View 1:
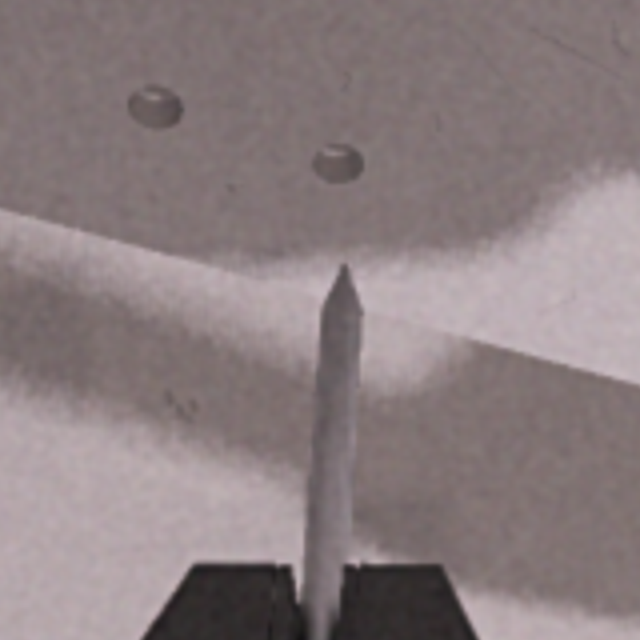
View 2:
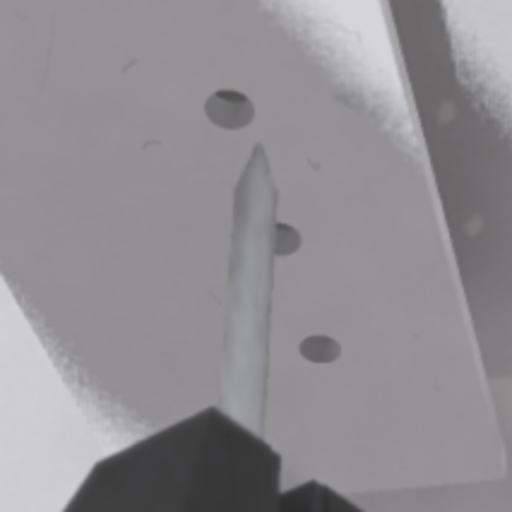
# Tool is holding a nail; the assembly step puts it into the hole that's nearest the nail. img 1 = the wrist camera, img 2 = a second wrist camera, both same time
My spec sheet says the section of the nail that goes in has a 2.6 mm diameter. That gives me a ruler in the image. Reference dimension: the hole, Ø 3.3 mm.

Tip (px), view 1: (345, 265)
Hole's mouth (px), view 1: (338, 164)
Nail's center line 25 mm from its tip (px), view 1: (323, 595)
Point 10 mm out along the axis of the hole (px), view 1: (341, 280)
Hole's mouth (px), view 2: (229, 109)
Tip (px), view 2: (259, 145)
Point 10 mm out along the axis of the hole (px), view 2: (212, 220)
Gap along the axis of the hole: 5 mm
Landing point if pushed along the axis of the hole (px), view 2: (267, 85)
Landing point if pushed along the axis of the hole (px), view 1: (343, 204)

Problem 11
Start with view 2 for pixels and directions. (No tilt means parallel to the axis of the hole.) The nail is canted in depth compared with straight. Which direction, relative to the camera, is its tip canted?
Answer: Toward the camera

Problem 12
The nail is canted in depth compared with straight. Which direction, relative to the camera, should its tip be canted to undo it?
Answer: Away from the camera

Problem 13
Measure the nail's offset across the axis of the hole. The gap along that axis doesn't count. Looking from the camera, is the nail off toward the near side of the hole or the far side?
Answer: Near side

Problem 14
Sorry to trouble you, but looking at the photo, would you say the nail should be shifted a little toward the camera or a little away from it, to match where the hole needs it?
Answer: away

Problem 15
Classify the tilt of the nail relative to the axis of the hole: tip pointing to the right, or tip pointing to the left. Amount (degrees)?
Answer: Left, 3 degrees

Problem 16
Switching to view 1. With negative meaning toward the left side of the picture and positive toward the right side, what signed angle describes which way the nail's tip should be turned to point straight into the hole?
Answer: -4°

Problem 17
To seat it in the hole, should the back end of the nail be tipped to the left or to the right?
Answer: right
